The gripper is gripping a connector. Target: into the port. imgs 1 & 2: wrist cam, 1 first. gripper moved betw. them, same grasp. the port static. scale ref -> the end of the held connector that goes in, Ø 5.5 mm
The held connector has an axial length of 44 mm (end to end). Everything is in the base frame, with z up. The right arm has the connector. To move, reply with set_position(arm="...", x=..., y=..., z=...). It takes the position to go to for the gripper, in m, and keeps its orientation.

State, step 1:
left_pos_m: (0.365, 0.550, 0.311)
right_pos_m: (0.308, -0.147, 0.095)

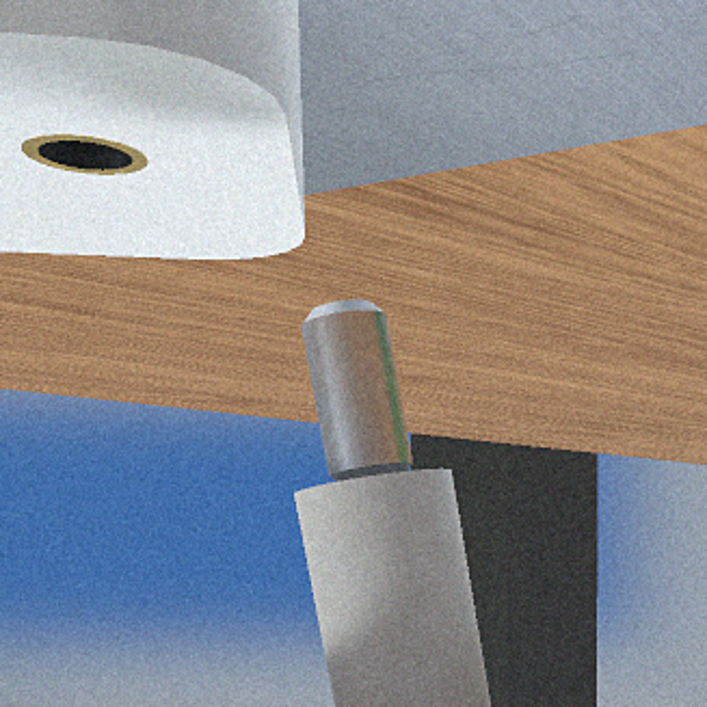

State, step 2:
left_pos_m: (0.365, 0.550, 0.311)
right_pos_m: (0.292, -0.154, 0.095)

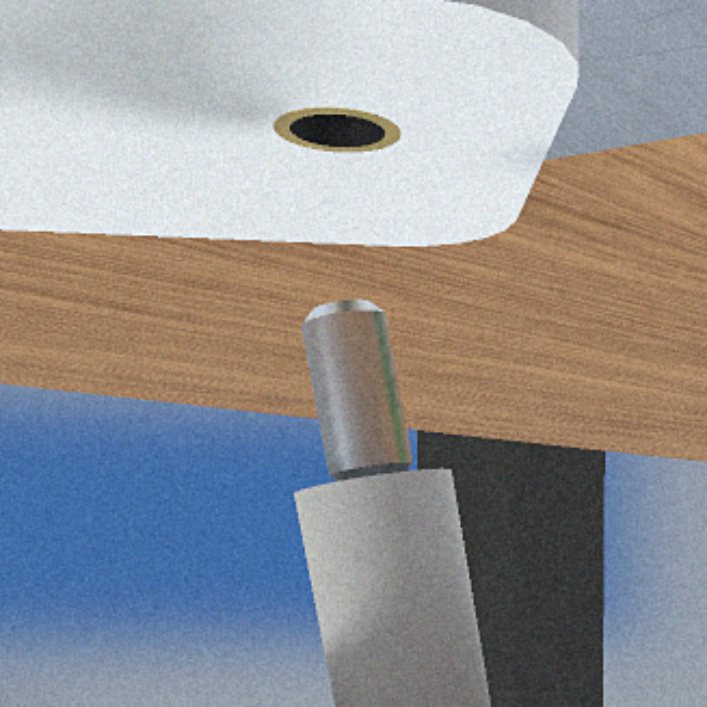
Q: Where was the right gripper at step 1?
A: (0.308, -0.147, 0.095)
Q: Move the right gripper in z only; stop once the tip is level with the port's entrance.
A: set_position(arm="right", x=0.292, y=-0.154, z=0.084)
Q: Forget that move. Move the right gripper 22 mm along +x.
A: set_position(arm="right", x=0.314, y=-0.154, z=0.095)
